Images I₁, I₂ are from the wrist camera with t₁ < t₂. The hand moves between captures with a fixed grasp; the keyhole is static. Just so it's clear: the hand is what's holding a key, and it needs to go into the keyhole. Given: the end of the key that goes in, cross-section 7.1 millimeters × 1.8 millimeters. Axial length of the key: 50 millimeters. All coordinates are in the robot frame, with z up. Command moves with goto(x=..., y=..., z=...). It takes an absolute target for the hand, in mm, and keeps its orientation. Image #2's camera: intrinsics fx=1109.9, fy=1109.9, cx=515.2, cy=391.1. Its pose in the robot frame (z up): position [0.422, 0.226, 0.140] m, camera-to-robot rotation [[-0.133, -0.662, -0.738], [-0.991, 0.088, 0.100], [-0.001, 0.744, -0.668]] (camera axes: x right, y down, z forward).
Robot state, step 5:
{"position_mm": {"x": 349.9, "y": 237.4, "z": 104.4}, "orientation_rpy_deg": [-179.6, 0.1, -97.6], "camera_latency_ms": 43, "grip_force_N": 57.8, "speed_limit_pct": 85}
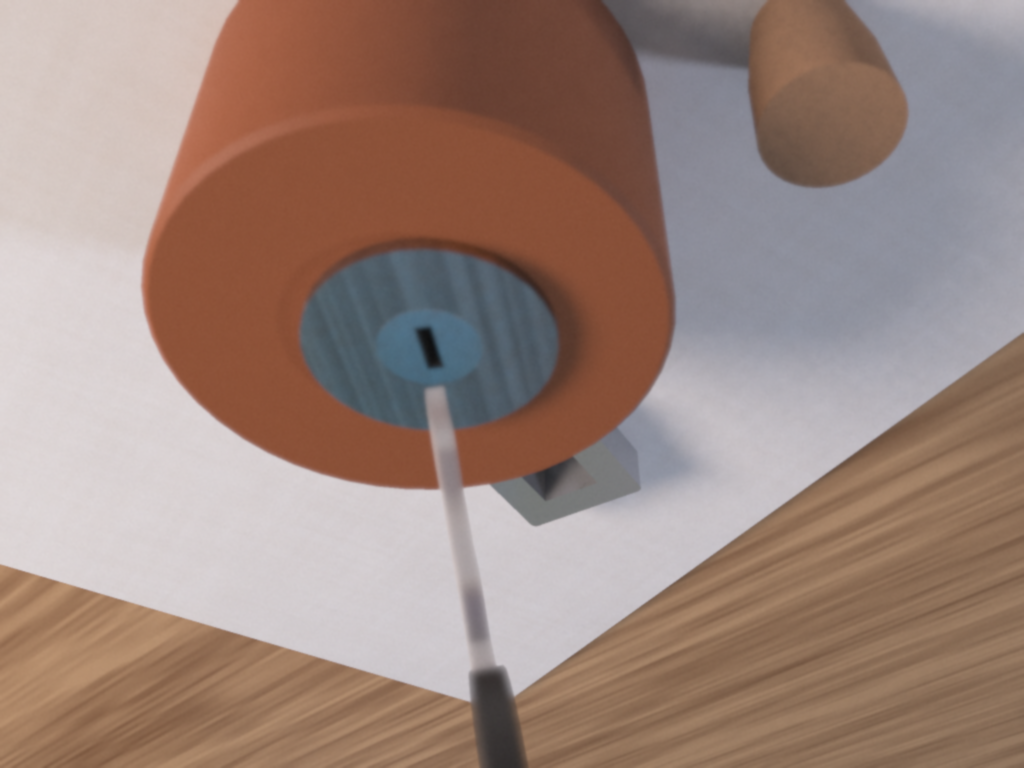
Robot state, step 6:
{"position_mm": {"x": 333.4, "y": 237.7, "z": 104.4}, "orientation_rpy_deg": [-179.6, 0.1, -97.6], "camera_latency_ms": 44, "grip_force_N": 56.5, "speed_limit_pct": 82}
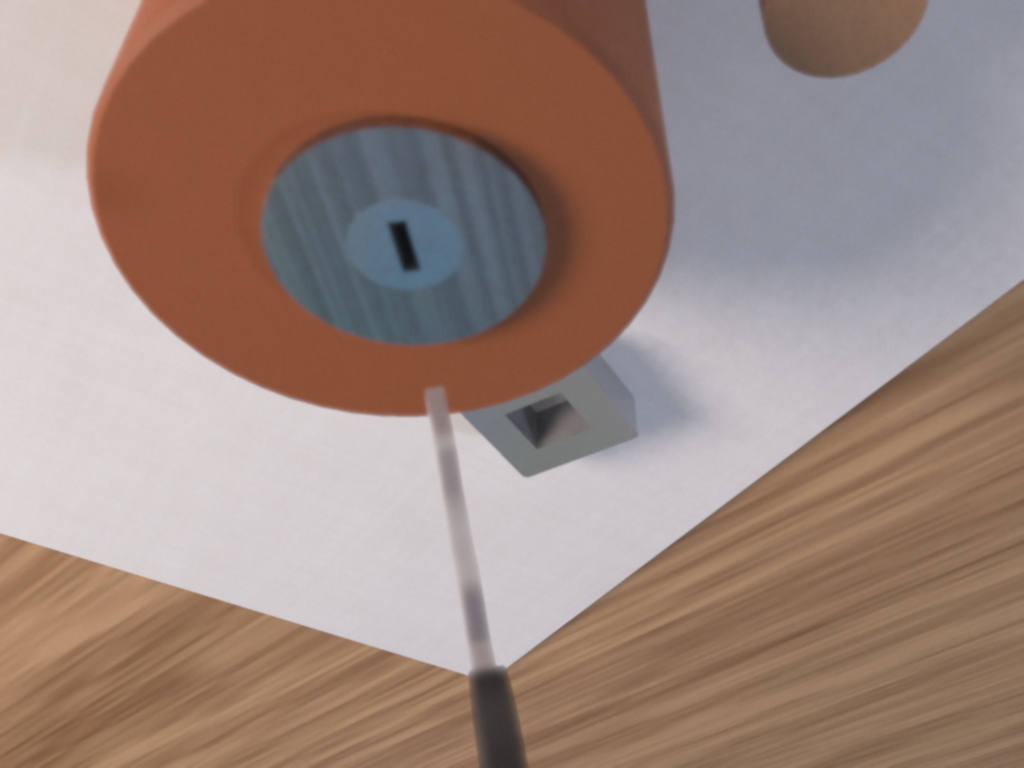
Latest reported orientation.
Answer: [-179.6, 0.1, -97.6]

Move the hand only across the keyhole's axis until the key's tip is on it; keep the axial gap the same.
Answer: goto(x=335.2, y=241.9, z=104.4)
